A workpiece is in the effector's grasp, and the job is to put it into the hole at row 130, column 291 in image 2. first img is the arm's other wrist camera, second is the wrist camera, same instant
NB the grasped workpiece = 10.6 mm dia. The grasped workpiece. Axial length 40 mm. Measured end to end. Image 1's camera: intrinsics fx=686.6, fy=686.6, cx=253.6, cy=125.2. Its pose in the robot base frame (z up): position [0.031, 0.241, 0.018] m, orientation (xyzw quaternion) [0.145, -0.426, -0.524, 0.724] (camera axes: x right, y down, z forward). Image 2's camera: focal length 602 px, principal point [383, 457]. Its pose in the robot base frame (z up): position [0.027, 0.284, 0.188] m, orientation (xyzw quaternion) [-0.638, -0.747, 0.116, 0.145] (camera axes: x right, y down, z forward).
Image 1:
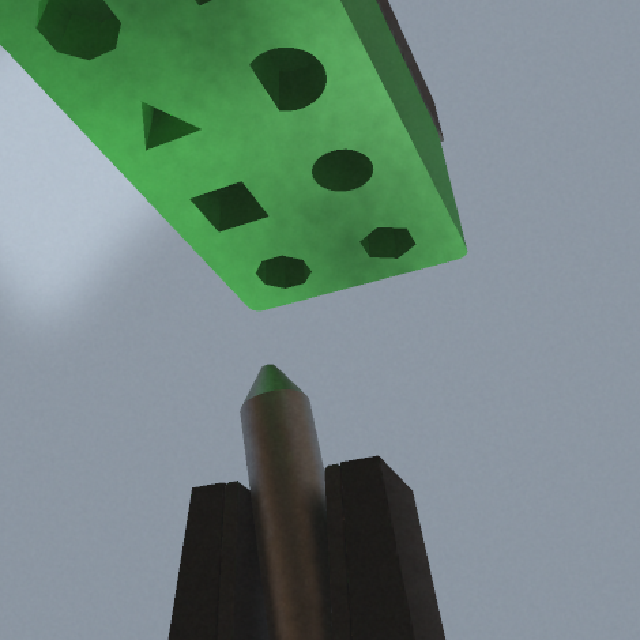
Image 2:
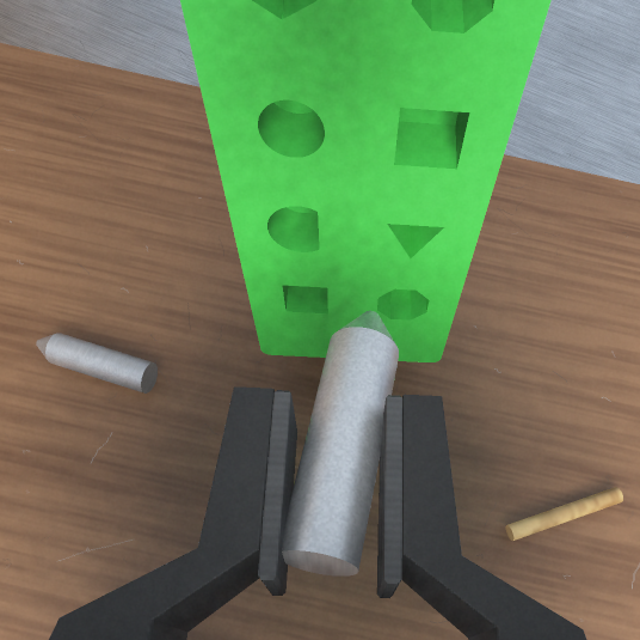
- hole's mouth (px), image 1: [342, 171]
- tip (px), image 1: [268, 368]
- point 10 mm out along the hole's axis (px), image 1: [346, 212]
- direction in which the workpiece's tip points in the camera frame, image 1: [-0.14, -0.66, 0.74]
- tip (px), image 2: [371, 315]
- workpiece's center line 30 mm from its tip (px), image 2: [333, 493]
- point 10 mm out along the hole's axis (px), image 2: [287, 174]
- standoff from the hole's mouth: 36.7 mm
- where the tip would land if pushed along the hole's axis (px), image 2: [376, 139]
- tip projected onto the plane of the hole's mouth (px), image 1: [270, 191]

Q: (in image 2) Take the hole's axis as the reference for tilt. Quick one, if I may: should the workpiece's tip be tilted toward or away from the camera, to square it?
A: Toward

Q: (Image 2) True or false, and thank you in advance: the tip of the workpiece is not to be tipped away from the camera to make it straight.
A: True

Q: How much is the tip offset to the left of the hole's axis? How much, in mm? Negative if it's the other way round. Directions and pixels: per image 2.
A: -14.9

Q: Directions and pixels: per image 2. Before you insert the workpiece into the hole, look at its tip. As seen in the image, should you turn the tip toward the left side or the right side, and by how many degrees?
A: The left side, 9 degrees

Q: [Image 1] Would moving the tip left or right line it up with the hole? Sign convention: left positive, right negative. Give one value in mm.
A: -14.0

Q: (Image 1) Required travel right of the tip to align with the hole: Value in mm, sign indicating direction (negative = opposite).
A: 14.0
